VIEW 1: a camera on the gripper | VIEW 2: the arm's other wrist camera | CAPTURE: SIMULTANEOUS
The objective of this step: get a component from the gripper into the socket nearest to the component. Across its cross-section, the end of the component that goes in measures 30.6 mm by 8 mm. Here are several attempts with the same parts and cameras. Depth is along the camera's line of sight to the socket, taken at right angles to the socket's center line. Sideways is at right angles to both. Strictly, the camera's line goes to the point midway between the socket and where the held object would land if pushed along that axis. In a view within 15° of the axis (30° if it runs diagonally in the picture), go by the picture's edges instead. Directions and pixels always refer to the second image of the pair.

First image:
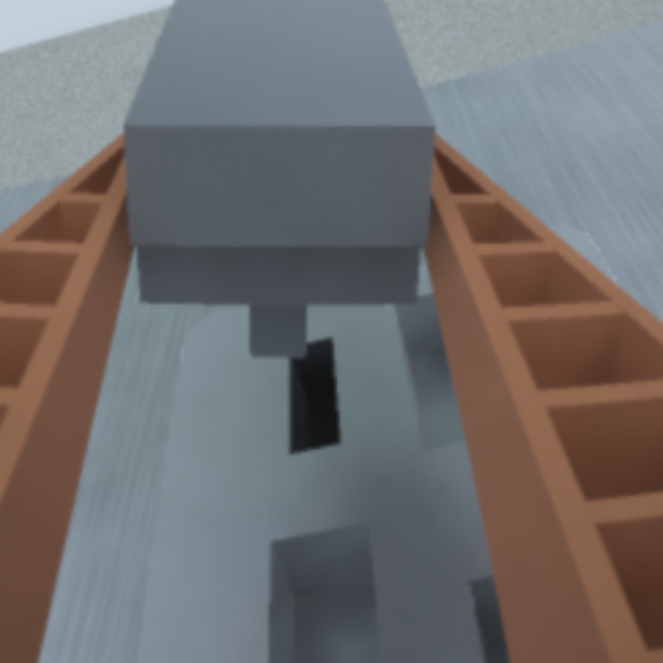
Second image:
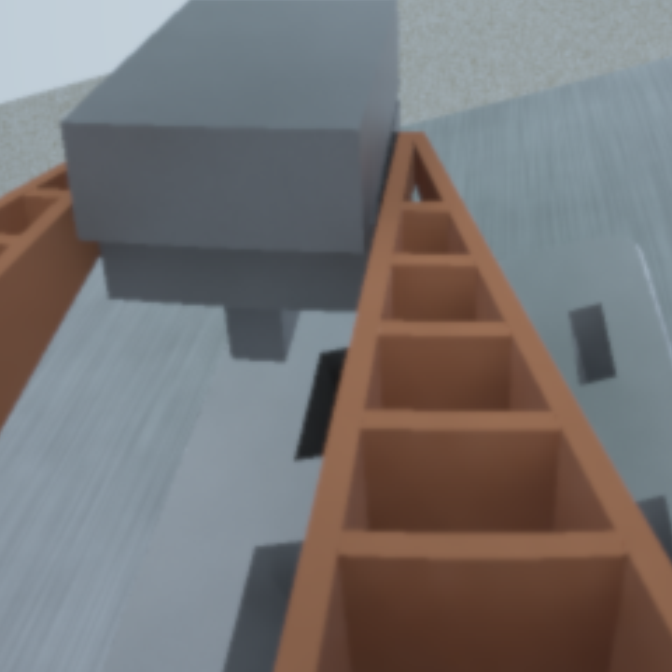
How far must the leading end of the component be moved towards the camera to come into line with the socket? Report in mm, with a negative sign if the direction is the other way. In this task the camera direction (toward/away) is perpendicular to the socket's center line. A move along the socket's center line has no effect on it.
-6

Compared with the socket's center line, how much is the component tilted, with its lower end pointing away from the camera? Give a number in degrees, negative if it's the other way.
+6.0

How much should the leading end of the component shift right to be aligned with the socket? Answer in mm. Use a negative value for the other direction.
+2

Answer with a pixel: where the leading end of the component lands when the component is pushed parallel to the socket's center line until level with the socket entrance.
(328, 422)

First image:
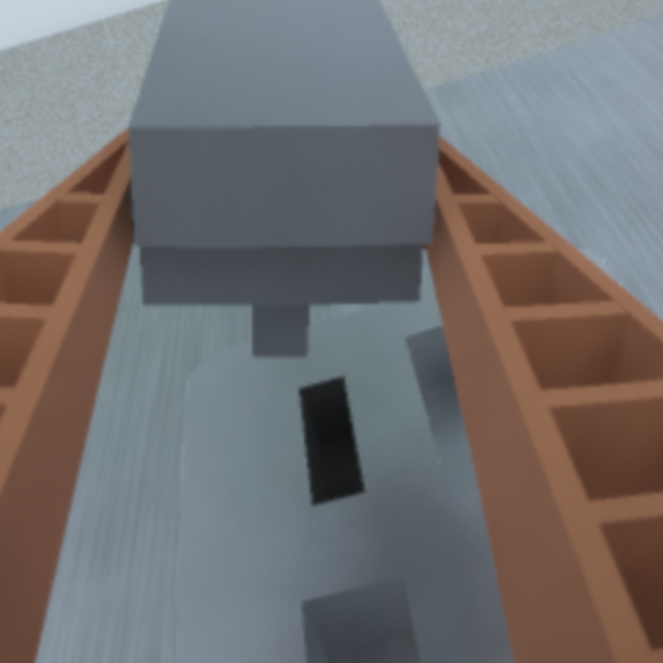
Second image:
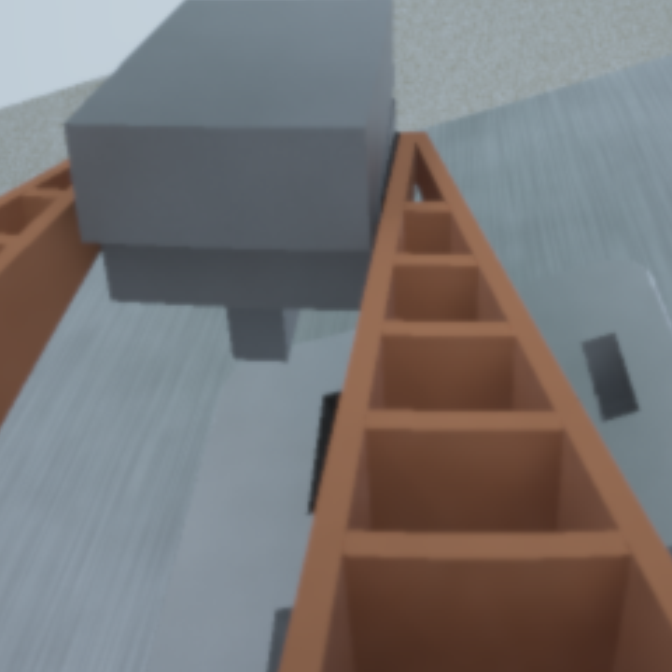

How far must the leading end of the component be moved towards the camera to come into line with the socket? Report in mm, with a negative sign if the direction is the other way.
+4

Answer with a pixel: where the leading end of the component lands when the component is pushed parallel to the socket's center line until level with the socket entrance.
(336, 433)

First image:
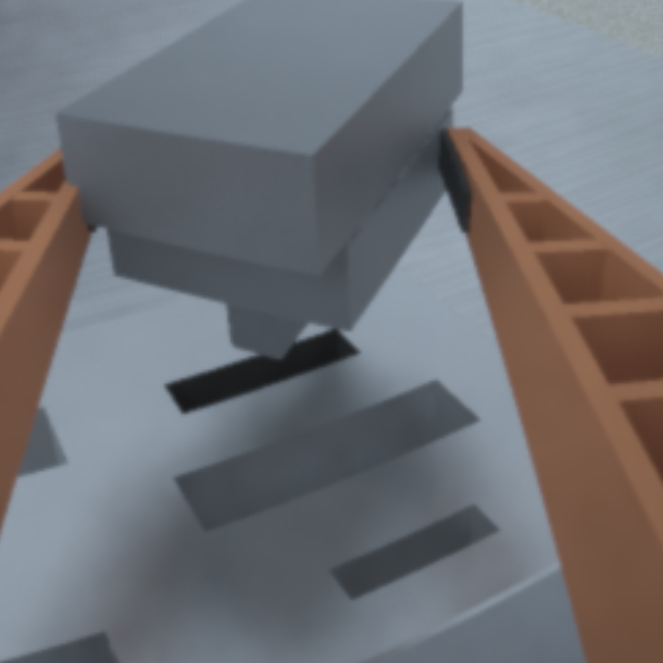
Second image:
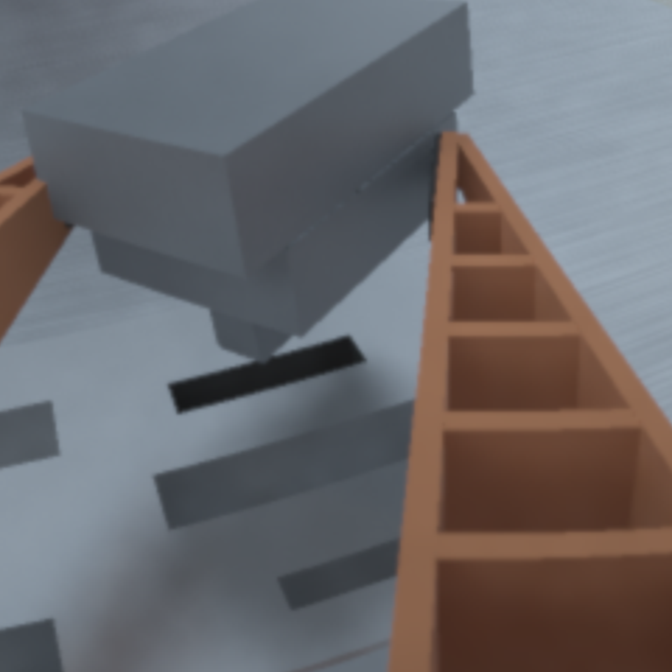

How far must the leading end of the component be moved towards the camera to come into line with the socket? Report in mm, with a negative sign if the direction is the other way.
+2

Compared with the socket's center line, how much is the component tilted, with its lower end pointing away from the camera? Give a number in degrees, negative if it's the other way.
0.0

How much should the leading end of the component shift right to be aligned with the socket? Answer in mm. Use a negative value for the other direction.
-7

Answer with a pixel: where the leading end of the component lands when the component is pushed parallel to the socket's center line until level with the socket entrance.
(309, 359)
